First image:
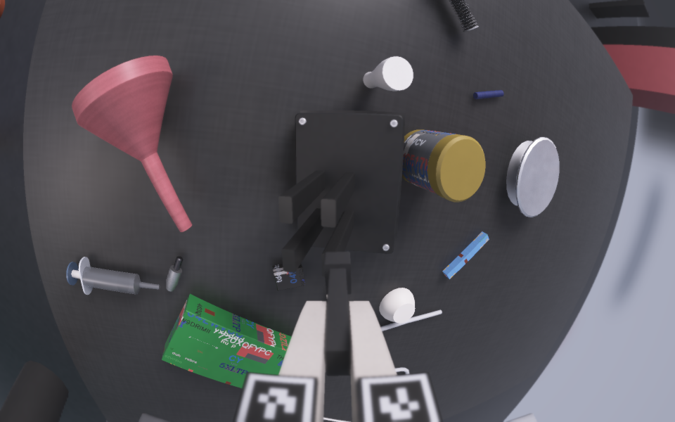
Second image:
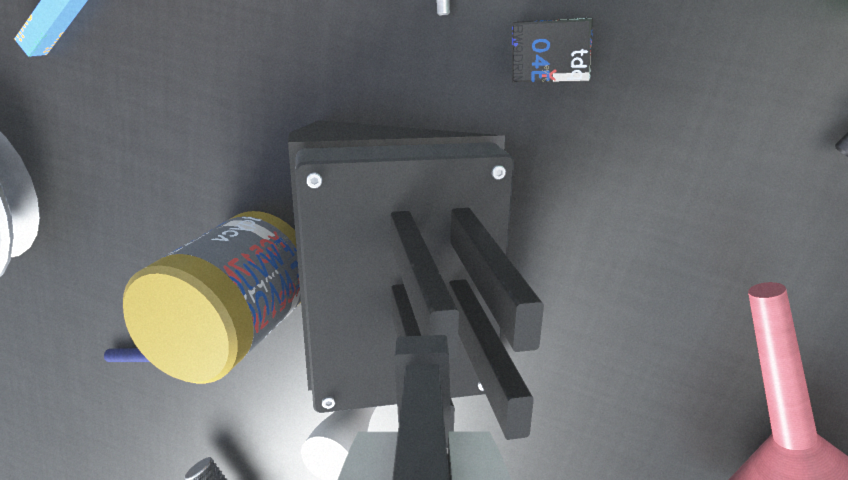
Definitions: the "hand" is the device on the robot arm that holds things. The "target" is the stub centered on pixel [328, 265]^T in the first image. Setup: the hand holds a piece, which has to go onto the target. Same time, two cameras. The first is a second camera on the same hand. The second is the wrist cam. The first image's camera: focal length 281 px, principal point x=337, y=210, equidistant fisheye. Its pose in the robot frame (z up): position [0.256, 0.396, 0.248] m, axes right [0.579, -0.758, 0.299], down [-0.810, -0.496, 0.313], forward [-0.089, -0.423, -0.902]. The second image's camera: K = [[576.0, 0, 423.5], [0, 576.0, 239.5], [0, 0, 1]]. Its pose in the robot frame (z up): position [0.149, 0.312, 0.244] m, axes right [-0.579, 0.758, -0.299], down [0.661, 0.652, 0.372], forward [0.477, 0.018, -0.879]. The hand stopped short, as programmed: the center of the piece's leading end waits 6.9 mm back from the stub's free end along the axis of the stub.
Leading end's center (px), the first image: x=338, y=267
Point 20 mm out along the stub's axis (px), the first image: x=317, y=289
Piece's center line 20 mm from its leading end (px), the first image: x=338, y=299
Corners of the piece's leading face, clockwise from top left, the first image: x=324, y=251, x=349, y=251, x=350, y=281, x=327, y=282
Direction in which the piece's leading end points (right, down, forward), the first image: [0.00, -0.45, 0.89]
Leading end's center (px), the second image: x=423, y=371
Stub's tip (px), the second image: x=443, y=335
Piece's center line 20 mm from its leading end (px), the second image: x=423, y=426
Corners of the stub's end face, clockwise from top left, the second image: x=430, y=311, x=459, y=309, x=457, y=358, x=429, y=361
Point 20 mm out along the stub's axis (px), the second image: x=467, y=392
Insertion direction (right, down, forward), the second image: [-0.19, -0.39, 0.90]
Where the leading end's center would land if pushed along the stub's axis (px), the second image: x=417, y=353
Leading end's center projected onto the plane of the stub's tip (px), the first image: x=340, y=259

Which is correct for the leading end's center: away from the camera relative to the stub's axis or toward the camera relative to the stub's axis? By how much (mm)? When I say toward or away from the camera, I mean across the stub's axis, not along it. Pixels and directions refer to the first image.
5.7 mm toward

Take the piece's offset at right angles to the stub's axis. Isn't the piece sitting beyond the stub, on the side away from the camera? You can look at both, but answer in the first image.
No

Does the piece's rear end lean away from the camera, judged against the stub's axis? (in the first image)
Yes

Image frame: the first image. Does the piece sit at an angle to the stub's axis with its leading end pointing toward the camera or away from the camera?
Toward

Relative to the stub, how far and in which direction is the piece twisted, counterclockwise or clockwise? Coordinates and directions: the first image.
It's twisted 2° counterclockwise.

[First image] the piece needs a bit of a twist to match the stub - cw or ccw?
cw

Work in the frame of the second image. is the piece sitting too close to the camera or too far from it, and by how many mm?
too far from the camera, 2.0 mm

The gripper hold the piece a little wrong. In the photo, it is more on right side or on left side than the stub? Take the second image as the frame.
Left side

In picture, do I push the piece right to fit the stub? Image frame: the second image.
Yes
